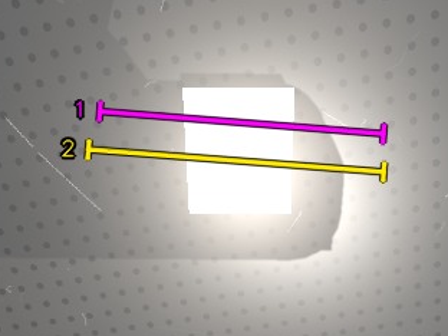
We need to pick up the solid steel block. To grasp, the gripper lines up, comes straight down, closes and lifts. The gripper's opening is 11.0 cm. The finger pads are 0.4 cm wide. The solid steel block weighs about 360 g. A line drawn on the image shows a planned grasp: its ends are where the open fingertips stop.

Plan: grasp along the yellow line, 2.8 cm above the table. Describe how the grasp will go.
The fingers miss it, and close on air.
